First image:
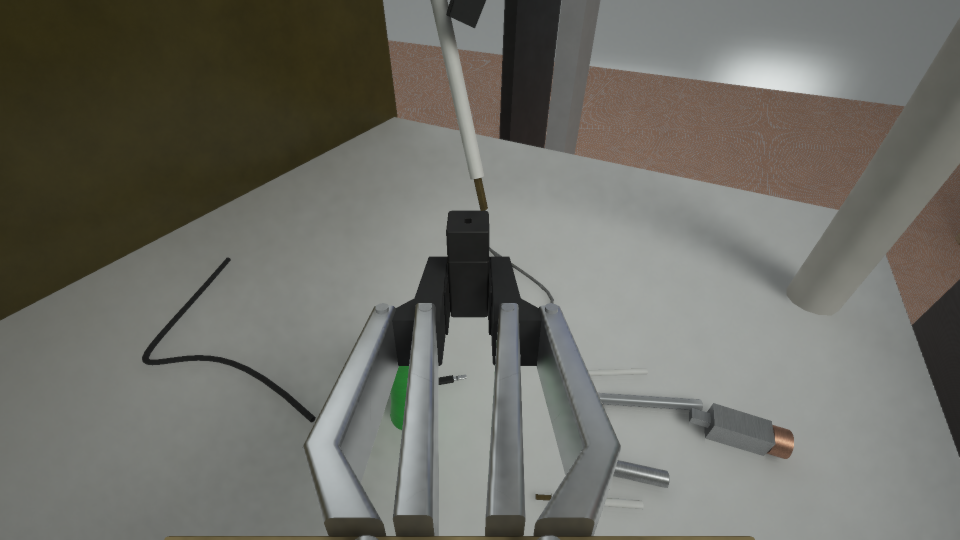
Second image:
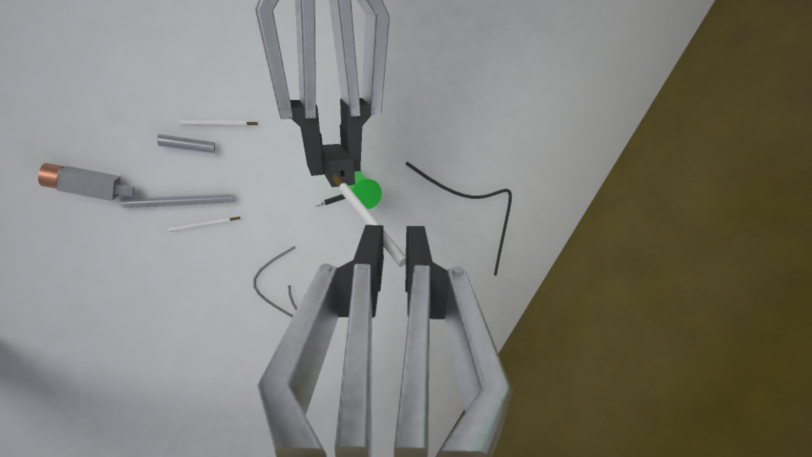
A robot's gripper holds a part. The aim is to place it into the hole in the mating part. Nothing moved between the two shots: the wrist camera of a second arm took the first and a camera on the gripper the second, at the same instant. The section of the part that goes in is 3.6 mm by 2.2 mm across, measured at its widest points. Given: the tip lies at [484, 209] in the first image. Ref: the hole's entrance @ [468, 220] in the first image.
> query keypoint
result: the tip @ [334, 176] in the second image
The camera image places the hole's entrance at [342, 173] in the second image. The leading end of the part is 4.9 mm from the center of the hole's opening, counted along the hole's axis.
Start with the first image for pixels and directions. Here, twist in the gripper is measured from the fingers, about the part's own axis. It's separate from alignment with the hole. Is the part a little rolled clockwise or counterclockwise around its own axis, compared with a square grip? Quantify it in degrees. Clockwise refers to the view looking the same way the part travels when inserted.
Unclear from this view: probably between 54° clockwise and 10° clockwise. I'd look again from closer, or from another side.
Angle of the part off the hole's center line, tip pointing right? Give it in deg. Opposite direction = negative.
12
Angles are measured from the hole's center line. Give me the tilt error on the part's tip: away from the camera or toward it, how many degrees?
Toward the camera, 16°
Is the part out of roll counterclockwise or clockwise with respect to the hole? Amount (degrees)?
Unclear from this view: somewhere between 48° clockwise and 3° clockwise. I'd look again from closer, or from another side.
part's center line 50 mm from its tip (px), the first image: [453, 68]
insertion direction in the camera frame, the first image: [0.00, 0.80, 0.60]
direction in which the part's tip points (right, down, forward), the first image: [0.22, 0.91, 0.35]
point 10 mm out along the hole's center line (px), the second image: [345, 178]
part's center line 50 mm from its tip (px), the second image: [372, 223]
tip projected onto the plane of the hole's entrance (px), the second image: [332, 174]
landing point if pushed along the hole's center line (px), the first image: [484, 220]
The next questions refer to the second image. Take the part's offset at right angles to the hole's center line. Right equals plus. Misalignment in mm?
-6.3 mm
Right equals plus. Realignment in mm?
6.3 mm
